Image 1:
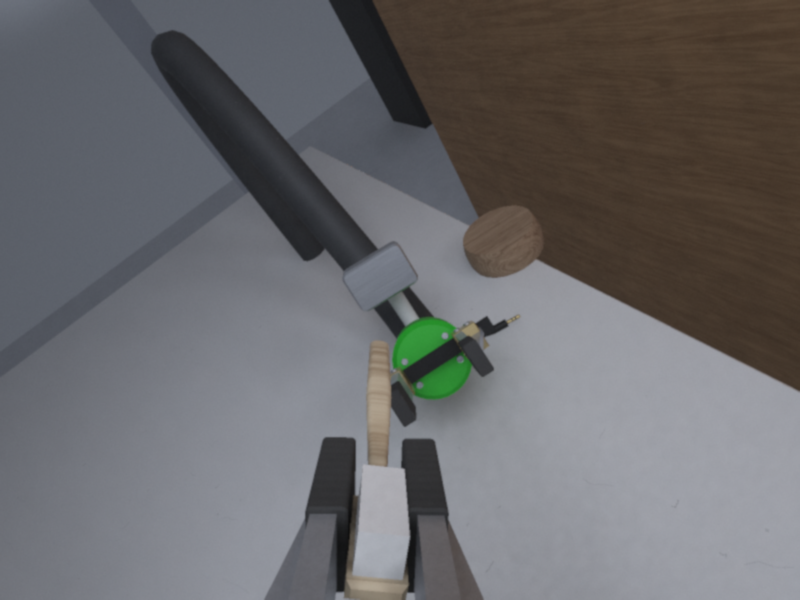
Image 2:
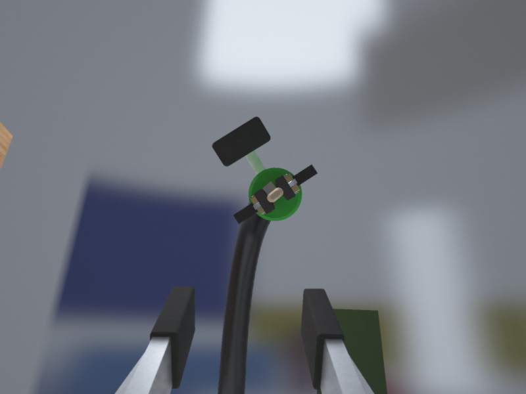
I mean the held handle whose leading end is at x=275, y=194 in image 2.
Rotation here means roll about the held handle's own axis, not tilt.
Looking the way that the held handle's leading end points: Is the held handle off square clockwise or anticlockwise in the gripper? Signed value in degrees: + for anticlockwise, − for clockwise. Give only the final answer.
-6.1
